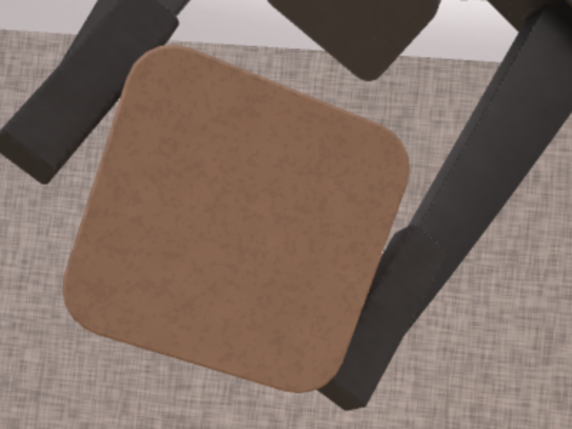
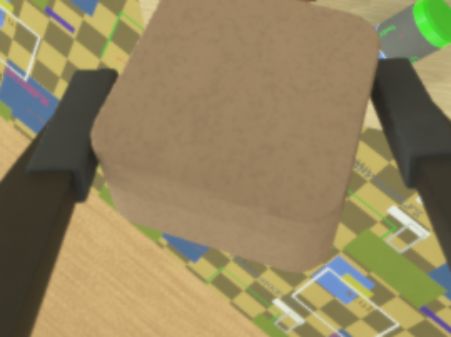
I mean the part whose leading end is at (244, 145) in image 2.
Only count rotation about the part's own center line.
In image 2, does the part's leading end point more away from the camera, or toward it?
Away
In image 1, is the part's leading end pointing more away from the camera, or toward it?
Toward
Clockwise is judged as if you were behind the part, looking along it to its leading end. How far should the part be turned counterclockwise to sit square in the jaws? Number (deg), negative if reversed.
19
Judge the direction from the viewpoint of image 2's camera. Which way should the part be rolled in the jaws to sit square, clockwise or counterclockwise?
Counterclockwise
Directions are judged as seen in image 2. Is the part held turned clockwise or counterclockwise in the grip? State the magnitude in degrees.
Clockwise, 19 degrees
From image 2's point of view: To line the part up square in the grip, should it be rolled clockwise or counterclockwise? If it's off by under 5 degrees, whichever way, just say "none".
Counterclockwise
